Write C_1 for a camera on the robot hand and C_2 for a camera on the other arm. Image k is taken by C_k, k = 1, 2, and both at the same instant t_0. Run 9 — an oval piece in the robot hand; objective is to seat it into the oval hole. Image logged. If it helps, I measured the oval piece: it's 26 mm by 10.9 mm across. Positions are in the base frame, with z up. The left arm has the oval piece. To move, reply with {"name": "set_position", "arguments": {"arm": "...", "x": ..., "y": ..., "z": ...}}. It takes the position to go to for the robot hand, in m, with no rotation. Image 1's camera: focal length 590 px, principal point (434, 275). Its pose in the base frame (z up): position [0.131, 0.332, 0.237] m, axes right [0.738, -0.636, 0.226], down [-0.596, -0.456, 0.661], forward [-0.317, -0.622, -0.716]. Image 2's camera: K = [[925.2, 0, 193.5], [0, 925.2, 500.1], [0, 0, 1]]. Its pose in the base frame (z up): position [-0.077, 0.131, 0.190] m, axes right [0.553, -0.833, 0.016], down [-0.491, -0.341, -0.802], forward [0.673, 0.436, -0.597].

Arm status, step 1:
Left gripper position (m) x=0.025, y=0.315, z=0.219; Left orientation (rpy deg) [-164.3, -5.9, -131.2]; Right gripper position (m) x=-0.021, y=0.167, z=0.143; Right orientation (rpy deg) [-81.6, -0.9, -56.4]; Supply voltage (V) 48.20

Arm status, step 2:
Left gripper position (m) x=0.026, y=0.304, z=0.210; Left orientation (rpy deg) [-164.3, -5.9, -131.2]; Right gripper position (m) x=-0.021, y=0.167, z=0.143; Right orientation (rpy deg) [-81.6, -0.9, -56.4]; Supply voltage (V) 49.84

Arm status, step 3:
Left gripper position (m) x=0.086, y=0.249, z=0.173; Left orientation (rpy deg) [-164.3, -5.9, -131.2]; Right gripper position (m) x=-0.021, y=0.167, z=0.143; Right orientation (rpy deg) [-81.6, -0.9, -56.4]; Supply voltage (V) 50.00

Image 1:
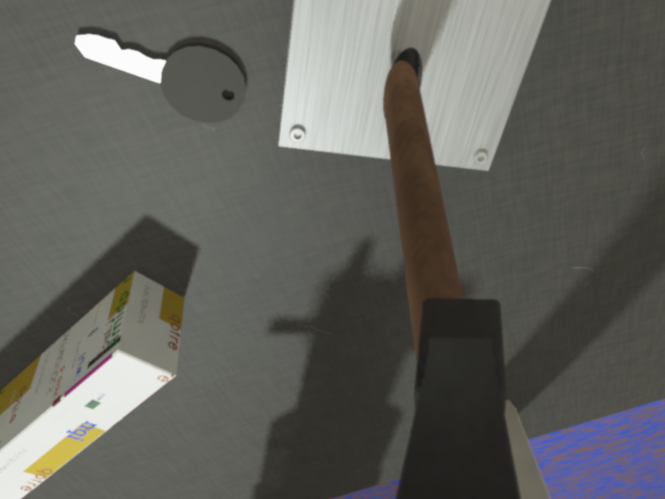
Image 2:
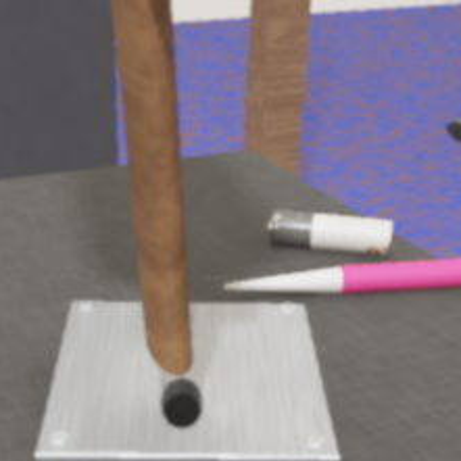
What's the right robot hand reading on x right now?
-0.021
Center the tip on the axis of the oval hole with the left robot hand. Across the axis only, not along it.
{"name": "set_position", "arguments": {"arm": "left", "x": 0.086, "y": 0.245, "z": 0.173}}
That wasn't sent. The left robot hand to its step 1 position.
{"name": "set_position", "arguments": {"arm": "left", "x": 0.025, "y": 0.315, "z": 0.219}}
